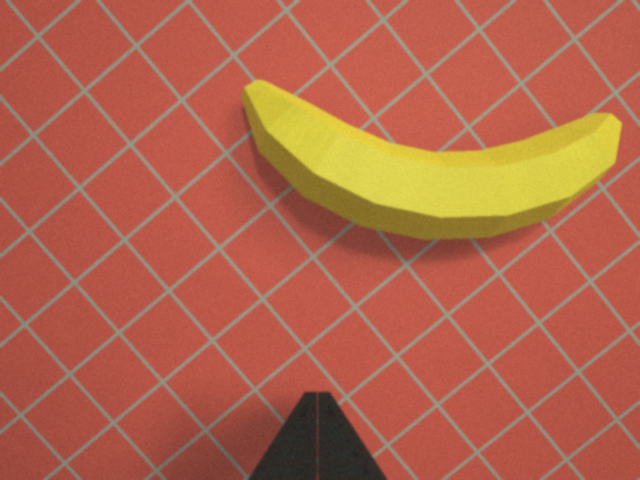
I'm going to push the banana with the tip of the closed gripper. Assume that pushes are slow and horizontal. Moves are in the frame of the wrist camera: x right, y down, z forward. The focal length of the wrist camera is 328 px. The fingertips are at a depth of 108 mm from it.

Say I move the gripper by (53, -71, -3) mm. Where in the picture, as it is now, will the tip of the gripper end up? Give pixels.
(482, 191)

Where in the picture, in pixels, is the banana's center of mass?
(430, 173)

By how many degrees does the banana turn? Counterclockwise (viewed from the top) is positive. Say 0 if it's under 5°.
22
